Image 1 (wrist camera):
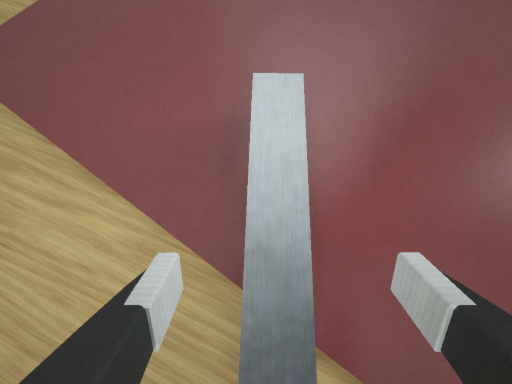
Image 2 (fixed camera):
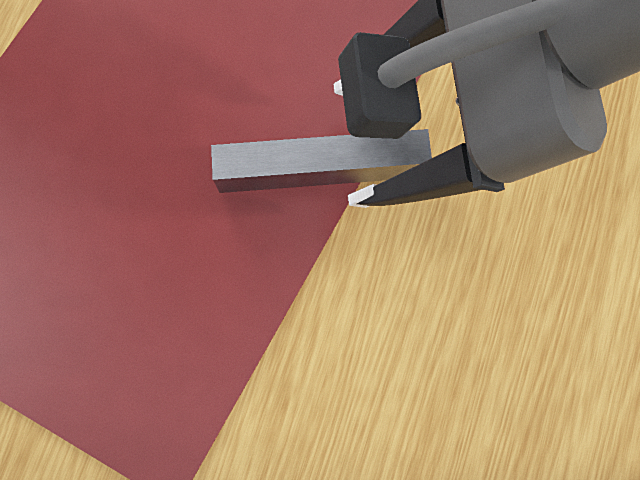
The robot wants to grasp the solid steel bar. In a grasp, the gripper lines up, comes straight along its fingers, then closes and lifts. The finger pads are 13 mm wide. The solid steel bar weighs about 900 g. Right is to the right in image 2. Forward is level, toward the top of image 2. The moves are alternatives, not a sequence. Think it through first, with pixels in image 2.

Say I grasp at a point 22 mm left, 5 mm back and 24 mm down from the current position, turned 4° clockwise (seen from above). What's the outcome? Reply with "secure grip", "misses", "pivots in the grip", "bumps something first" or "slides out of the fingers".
Open fingertips: (314, 116) and (319, 212)
Their height above the table: 12 mm
Way in: clear.
The fingers overlap it by 29 mm from their tips.
Width at the pads: 25 mm
Once gripped, the pads press on it head-on.
Weight: about 900 g
Center of mass: (321, 161)
The pads can hold that.
Answer: secure grip

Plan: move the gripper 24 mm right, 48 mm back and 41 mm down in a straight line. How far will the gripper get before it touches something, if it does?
Path of the gripper's tip: (349, 145) to (380, 228)
Height above the table: 36 mm to -6 mm
After 37 mm, a finger hits the solid steel bar at (353, 141).
Answer: About 37 mm

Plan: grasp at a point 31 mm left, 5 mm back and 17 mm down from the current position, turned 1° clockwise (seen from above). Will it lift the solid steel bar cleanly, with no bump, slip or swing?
Open fingertips: (300, 112) and (308, 210)
Their height above the table: 19 mm
Way in: clear.
The fingers overlap it by 20 mm from their tips.
Width at the pads: 24 mm
Once gripped, the pads press on it head-on.
Weight: about 900 g
Center of mass: (321, 161)
The pads can hold that.
Answer: Yes.
